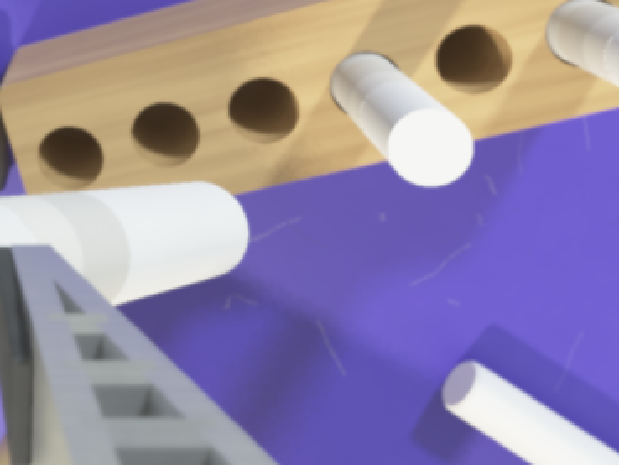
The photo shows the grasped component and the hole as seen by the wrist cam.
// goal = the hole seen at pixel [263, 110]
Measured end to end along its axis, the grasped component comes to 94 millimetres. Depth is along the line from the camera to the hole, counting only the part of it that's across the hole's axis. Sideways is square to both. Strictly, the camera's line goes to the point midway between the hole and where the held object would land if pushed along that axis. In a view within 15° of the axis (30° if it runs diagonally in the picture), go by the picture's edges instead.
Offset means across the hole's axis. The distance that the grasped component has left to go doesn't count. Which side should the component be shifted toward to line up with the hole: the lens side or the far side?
the far side

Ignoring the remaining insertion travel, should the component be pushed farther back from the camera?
Yes.

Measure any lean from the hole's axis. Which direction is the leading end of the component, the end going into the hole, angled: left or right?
right

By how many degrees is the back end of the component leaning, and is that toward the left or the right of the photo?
18°, toward the left.

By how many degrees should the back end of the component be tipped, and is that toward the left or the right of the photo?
18°, toward the right.

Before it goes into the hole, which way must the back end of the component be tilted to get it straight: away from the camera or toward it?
The back end must be tilted 23° away from the camera.

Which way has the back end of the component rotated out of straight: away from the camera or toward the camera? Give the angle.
Toward the camera, 23°

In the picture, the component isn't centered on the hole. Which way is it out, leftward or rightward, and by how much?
Leftward, 19.2 mm

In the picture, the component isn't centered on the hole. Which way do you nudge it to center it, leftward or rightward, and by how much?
Rightward, 19.2 mm
